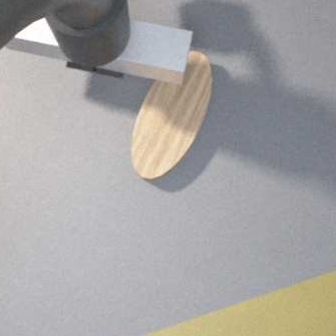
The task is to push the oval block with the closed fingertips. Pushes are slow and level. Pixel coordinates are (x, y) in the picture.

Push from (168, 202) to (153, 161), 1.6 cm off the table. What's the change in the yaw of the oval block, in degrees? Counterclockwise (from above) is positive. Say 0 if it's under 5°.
-13

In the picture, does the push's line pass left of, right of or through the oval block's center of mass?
Left of it

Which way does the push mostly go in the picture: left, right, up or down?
up
